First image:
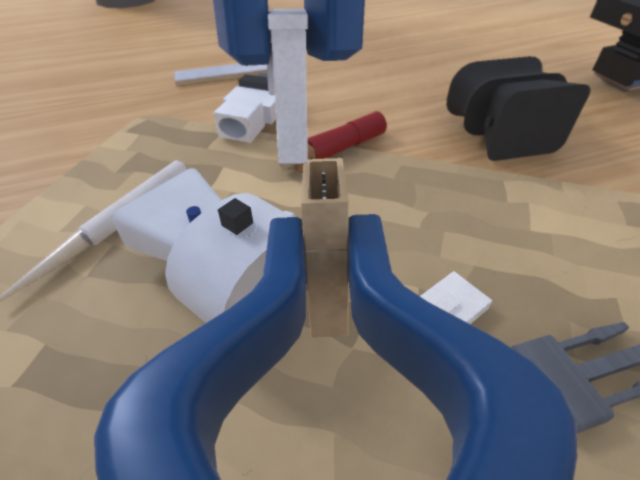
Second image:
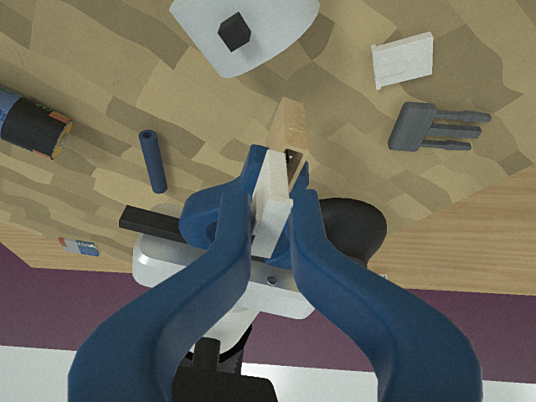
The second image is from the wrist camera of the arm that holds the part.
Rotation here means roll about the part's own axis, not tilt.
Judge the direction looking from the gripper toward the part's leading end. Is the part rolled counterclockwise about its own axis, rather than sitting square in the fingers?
no

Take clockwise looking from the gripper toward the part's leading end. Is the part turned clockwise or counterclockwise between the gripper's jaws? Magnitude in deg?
clockwise, 17°
